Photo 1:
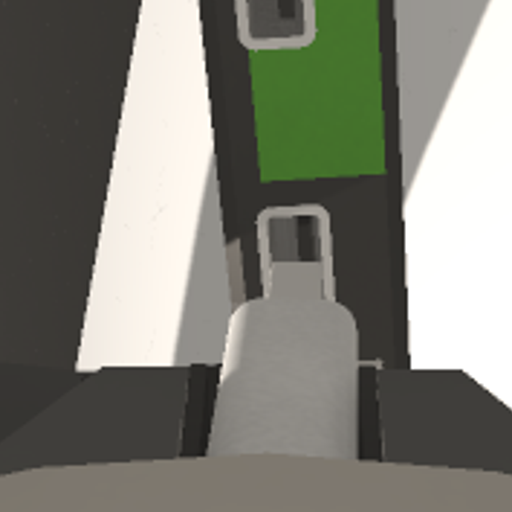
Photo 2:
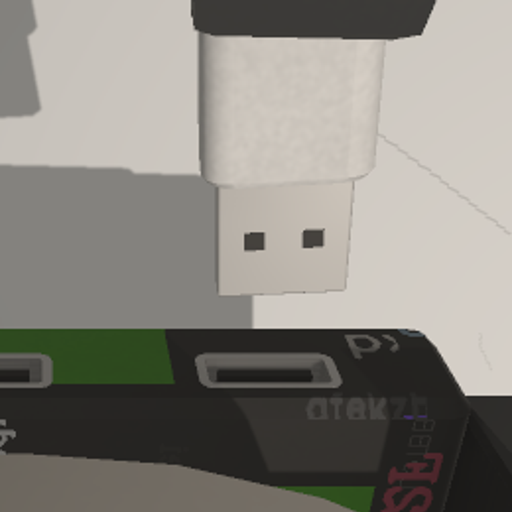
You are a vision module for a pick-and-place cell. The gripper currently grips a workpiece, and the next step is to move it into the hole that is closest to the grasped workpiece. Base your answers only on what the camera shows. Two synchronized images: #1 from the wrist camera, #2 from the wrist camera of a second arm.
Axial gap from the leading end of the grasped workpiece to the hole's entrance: 9.7 mm
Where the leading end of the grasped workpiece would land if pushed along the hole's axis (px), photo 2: (267, 370)
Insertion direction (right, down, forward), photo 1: [-0.02, -0.53, 0.85]
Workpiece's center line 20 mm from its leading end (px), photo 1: (289, 424)

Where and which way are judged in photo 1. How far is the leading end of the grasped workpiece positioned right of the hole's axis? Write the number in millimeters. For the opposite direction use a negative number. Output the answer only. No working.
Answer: 0.0
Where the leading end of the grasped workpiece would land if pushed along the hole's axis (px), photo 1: (297, 275)
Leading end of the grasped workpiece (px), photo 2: (279, 284)
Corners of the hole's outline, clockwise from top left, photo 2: (203, 358), (322, 358), (333, 383), (209, 383)
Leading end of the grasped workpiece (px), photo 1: (297, 324)
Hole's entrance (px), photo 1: (297, 276)
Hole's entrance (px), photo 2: (267, 370)

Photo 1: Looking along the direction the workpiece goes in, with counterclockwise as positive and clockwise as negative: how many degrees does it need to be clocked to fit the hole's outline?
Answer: 5°

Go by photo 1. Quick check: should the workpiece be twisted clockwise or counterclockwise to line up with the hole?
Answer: counterclockwise

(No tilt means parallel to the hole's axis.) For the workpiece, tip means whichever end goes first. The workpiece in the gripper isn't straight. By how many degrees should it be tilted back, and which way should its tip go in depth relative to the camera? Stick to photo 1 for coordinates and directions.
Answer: 5°, tip toward the camera

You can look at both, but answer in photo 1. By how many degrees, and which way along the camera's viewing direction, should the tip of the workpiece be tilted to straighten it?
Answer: 5° toward the camera
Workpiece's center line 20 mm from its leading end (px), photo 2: (287, 75)
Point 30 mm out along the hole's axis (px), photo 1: (296, 448)

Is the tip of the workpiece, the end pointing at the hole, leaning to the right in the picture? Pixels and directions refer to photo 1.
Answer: Yes

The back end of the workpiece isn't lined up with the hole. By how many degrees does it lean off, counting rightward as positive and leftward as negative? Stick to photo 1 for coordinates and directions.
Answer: -2°
